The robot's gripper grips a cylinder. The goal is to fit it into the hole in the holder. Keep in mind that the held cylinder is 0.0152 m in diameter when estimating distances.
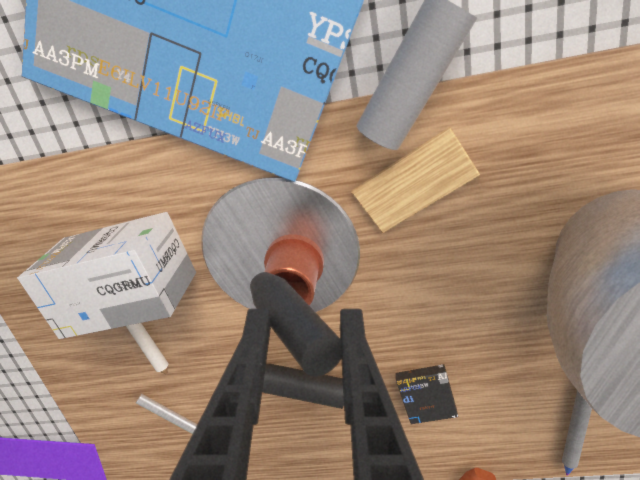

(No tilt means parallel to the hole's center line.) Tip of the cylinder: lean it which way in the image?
Right

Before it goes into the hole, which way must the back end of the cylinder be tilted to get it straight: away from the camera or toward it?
The back end must be tilted 13.4° away from the camera.

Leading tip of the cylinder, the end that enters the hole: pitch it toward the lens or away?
Toward the lens

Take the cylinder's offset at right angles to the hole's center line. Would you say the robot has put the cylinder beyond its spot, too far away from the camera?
No

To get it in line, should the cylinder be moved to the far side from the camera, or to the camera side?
To the far side from the camera, 5 mm.

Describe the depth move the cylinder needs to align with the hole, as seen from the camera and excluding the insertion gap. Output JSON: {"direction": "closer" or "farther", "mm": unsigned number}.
{"direction": "farther", "mm": 5}

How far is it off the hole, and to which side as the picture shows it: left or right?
10 mm to the left

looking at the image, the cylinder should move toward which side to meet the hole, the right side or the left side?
the right side
